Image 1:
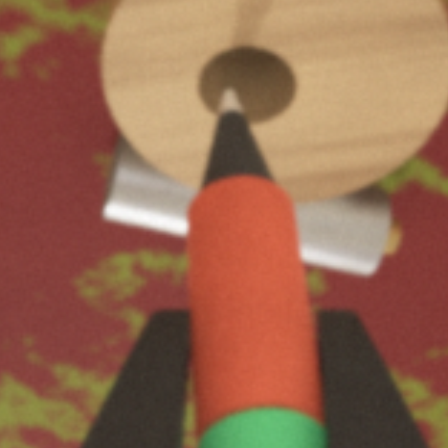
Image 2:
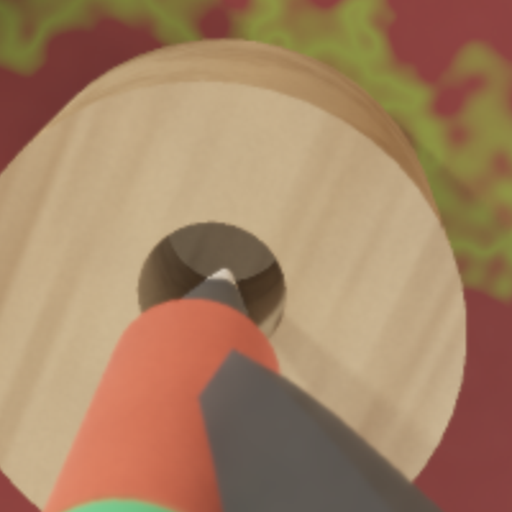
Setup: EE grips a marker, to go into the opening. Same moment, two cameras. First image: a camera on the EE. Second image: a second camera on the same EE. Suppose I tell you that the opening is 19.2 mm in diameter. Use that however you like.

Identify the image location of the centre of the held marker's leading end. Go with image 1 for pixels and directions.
(228, 93)

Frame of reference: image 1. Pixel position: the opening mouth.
(247, 86)

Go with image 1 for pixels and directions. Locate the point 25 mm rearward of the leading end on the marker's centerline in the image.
(237, 182)

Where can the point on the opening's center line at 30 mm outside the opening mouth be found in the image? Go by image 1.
(246, 196)

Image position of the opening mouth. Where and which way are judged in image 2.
(211, 293)

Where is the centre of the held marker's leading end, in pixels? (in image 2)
(224, 275)

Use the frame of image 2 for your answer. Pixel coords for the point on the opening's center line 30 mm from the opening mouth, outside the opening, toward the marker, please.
(193, 370)

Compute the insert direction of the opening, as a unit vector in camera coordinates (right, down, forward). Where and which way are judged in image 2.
[0.19, -0.29, 0.94]

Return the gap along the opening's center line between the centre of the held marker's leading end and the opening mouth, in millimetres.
1.8

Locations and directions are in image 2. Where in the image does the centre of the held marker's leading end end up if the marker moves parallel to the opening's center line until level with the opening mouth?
(225, 272)

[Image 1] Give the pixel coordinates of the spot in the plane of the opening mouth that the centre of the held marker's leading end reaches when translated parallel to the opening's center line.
(229, 87)

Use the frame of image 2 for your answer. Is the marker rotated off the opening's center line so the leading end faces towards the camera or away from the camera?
Towards

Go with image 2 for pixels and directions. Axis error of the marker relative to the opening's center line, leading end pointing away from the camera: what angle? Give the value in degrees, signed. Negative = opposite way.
-4

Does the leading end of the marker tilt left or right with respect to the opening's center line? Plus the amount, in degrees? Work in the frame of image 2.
1° right

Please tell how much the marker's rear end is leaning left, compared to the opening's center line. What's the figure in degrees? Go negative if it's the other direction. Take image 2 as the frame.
1

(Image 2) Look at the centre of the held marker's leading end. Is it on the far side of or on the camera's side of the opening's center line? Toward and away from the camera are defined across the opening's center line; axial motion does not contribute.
Camera's side

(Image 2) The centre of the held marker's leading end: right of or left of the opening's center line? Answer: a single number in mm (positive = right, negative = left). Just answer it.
1.2

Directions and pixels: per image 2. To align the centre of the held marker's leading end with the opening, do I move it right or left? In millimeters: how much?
1.2 mm left

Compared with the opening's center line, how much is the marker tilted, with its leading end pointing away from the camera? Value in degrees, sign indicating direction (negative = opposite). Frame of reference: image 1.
0
